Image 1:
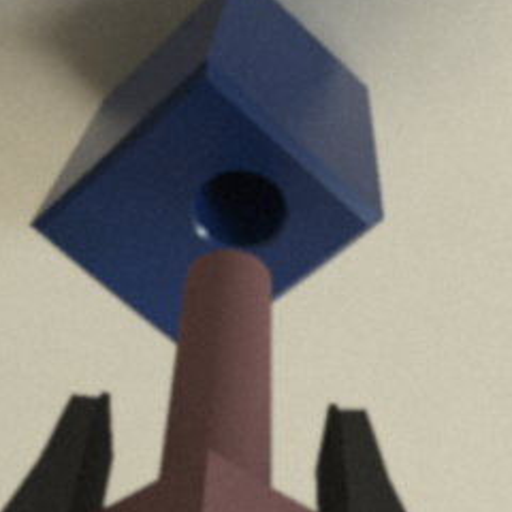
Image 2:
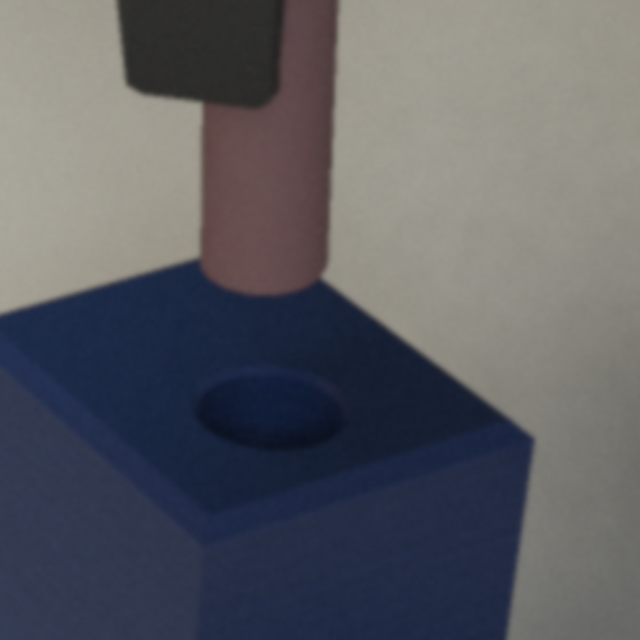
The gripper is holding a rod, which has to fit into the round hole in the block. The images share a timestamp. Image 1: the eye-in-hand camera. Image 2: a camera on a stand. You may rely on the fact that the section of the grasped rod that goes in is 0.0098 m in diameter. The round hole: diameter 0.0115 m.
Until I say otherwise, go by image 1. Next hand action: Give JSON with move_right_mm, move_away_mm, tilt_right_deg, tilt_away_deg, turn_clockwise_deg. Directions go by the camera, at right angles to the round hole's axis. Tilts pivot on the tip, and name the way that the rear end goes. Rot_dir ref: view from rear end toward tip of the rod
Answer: {"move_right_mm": -0.3, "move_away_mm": -1.5, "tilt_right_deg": -5, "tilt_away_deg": -1, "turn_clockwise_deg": 0}

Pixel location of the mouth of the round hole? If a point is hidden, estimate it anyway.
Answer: (239, 211)

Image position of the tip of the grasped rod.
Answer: (227, 283)

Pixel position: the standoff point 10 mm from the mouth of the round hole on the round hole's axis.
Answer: (230, 257)

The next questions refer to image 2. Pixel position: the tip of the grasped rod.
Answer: (263, 259)

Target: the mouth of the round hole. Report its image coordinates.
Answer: (270, 407)

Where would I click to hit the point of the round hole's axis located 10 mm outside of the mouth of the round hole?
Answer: (280, 297)

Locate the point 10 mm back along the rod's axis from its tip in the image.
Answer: (266, 146)

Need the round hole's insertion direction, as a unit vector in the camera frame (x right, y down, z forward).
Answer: [0.01, 0.83, 0.55]

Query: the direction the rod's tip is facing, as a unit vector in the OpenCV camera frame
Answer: [0.06, 0.80, 0.60]

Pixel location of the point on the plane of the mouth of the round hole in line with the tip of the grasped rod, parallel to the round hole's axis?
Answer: (251, 404)

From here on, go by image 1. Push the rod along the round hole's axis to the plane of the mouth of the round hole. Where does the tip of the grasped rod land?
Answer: (239, 221)

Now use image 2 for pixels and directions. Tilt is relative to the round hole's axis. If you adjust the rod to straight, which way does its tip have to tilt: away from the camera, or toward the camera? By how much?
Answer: Toward the camera, 4.0 degrees

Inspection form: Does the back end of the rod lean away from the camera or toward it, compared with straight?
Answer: The back end leans 4.0° toward the camera.
